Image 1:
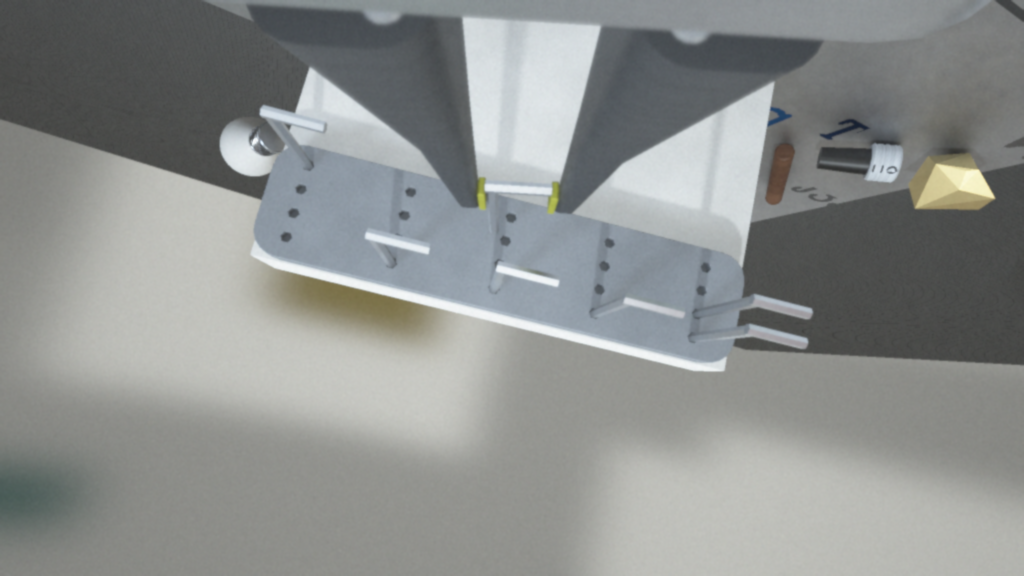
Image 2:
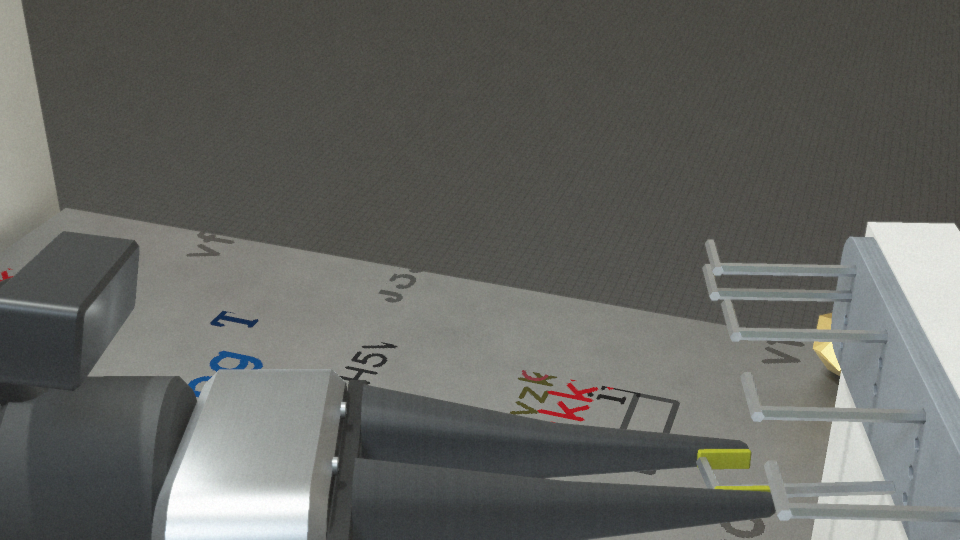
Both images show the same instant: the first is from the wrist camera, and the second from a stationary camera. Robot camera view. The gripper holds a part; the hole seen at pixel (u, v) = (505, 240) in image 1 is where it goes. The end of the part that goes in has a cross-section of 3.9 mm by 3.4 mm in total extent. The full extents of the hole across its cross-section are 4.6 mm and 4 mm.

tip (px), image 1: (494, 230)
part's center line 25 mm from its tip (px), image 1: (493, 212)
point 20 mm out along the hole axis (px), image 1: (510, 228)
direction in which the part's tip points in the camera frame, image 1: [-0.02, 0.16, 0.99]
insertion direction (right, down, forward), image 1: [-0.09, 0.14, 0.99]
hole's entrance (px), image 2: (910, 472)
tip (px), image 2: (893, 487)
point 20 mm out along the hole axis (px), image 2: (841, 470)
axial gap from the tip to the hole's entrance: 6 mm
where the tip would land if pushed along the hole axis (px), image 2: (915, 488)
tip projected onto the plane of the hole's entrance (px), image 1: (493, 234)
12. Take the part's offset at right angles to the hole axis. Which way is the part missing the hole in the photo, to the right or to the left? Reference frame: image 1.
It's missing it to the left.
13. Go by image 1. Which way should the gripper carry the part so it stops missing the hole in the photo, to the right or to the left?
It should carry it to the right.
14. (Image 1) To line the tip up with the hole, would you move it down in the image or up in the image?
down
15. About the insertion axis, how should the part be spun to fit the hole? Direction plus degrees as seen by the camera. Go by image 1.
CW 10°
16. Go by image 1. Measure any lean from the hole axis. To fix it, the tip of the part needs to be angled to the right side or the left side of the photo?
It needs to be angled to the left side.
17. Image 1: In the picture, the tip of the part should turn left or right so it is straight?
left
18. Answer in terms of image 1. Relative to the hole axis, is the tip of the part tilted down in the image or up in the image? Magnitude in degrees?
down, 1 deg
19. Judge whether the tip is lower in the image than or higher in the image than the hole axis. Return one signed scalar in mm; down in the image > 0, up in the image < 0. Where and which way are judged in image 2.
4
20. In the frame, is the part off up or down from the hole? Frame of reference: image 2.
down
